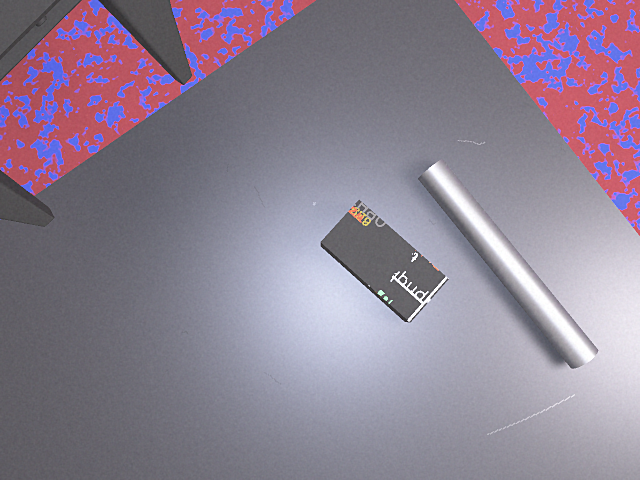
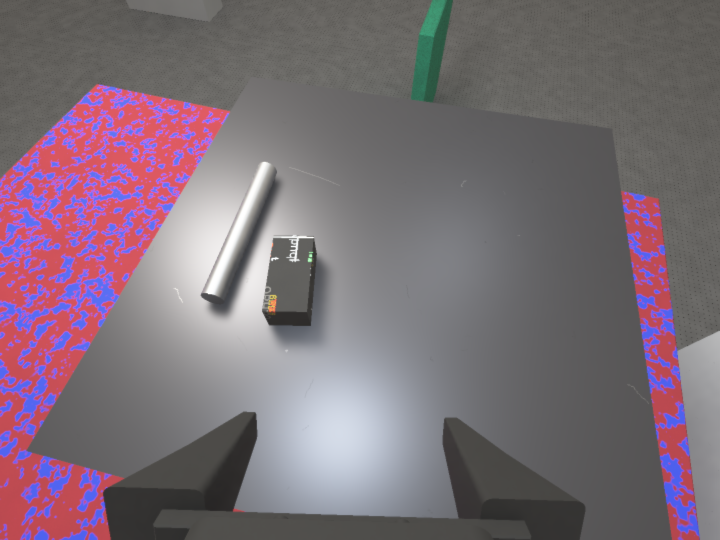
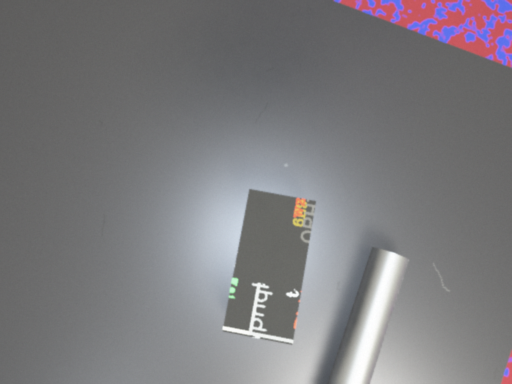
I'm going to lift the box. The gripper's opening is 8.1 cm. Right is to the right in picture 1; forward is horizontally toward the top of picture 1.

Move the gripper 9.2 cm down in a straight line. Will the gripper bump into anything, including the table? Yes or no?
No
